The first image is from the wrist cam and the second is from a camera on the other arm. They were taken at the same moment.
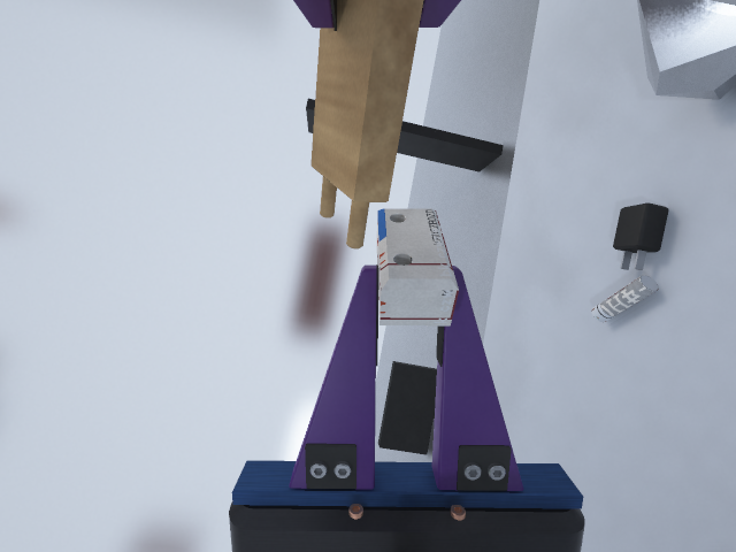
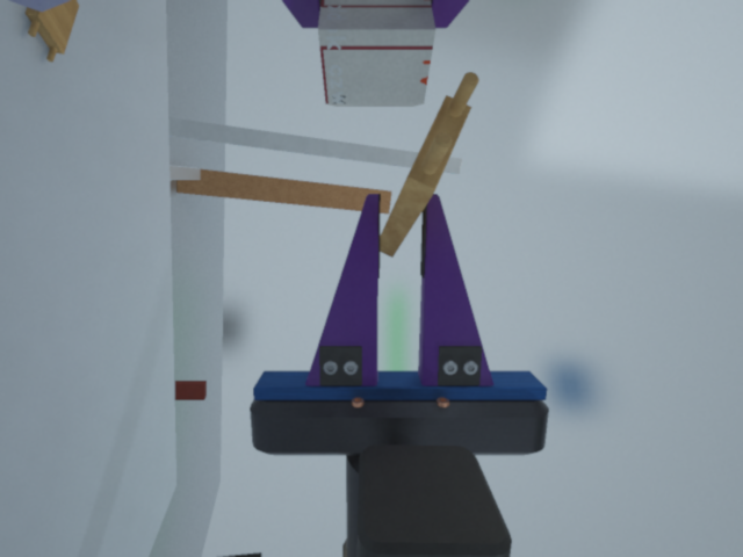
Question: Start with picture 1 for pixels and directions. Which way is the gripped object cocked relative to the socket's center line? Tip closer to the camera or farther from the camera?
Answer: Closer

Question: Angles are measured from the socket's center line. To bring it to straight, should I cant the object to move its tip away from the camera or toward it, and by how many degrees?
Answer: Tip away from the camera, 13°

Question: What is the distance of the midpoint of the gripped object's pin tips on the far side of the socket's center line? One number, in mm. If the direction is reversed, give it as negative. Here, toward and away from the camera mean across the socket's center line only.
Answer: -8.2

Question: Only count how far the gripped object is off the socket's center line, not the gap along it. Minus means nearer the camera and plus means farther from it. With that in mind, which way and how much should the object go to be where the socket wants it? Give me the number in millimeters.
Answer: +8.2 mm

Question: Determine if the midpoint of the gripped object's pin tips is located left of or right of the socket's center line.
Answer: Left

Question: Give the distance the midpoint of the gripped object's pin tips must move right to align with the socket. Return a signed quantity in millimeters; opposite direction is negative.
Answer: 17.4

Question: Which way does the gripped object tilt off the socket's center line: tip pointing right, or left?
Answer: Left

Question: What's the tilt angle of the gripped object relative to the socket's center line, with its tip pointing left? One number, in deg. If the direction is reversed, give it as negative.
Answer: 8

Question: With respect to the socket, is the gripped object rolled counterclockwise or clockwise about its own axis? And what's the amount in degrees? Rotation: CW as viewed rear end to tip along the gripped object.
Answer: Counterclockwise, 23°

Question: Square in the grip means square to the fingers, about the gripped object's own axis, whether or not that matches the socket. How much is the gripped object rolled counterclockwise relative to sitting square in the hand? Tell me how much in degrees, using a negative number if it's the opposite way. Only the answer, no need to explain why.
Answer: 24
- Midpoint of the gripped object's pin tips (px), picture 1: (339, 229)
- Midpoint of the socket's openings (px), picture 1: (400, 236)
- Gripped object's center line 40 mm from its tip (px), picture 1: (358, 58)
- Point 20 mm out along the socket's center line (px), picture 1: (405, 174)
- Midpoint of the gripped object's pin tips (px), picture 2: (458, 106)
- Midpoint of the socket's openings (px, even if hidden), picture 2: (388, 56)
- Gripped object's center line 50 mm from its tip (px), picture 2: (408, 202)
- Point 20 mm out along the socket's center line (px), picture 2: (384, 128)
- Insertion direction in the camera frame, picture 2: [0.00, -0.49, -0.87]
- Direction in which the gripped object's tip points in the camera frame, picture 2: [0.14, -0.28, -0.95]
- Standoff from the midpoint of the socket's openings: 7.7 mm
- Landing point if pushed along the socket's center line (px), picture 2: (466, 75)
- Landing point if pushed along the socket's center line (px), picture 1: (340, 252)
